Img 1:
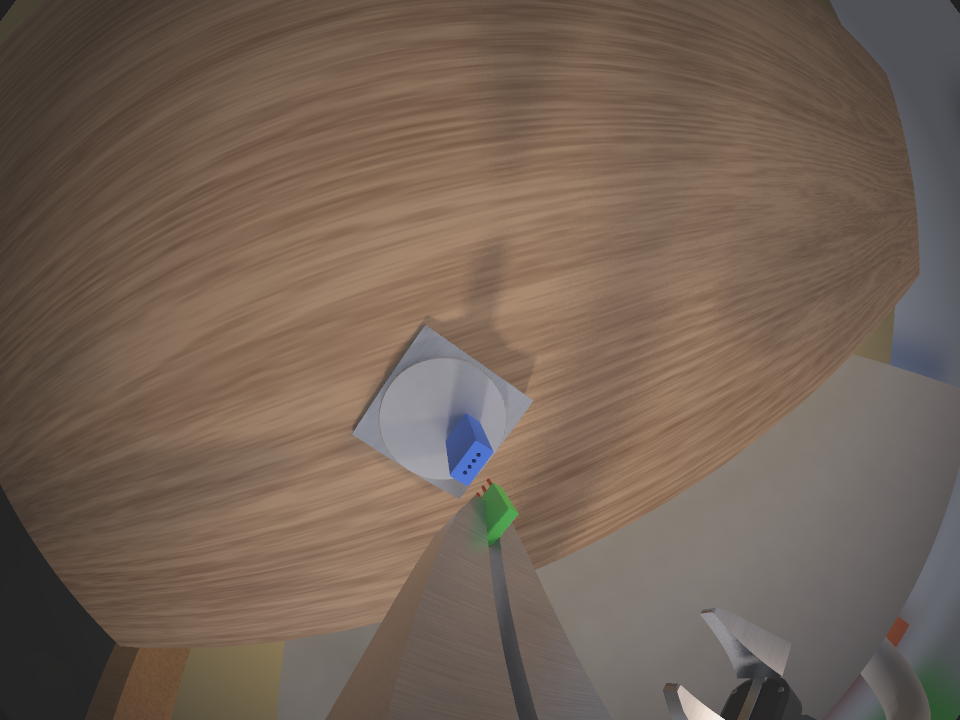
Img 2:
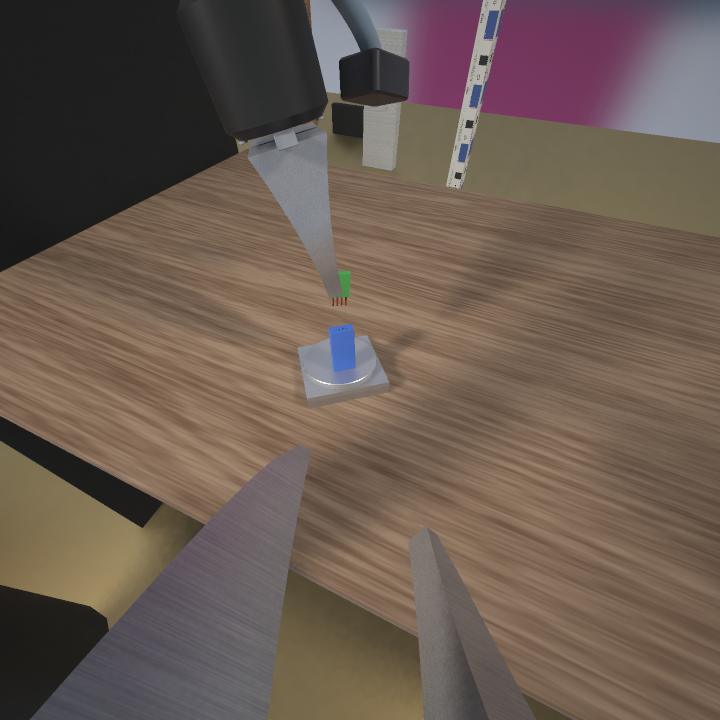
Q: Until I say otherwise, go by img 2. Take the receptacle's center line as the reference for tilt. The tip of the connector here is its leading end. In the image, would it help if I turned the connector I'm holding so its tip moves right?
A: Yes
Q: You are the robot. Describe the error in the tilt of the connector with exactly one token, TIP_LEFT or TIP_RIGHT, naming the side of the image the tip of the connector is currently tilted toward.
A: TIP_LEFT
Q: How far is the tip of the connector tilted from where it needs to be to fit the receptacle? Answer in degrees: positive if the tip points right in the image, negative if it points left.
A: -5°
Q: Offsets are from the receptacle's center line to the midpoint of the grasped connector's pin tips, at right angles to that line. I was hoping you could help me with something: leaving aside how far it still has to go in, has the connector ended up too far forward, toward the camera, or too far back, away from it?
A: forward
